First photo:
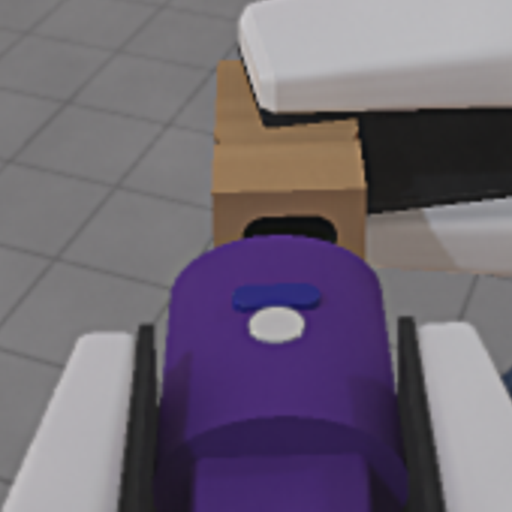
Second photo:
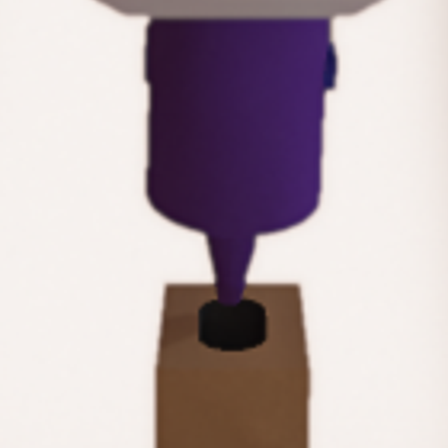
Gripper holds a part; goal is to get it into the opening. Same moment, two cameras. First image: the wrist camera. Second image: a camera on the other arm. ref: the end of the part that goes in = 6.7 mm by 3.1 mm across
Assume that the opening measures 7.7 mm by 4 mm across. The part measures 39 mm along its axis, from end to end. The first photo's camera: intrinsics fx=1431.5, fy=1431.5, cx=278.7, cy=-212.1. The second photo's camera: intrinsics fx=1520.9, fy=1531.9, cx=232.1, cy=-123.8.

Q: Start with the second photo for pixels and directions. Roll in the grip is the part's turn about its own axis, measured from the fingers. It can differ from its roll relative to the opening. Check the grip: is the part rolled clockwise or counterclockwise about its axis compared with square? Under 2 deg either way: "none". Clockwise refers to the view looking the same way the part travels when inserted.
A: none
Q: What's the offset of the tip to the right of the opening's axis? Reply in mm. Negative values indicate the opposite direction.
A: -0.2
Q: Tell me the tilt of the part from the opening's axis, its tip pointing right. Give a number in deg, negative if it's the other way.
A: -2
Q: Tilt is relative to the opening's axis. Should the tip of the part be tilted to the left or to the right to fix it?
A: The tip should be tilted to the right.
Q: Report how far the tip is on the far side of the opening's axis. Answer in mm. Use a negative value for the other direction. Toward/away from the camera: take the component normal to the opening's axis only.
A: 1.2
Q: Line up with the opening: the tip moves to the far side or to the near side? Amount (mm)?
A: near side, 1.2 mm
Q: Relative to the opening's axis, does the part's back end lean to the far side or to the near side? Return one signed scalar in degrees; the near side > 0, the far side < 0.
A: 0
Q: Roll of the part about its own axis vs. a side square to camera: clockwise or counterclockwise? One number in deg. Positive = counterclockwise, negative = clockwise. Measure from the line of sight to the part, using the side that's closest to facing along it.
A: 1
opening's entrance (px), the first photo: (289,237)
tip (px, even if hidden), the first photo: (275,249)
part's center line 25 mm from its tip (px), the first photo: (280,474)
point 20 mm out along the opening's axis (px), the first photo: (297,413)
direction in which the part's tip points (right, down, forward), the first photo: [-0.02, -0.25, 0.97]
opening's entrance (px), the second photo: (232,323)
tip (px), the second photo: (229,295)
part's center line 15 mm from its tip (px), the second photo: (238,46)
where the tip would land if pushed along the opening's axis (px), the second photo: (229,314)
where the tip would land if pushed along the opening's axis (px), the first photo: (274,240)
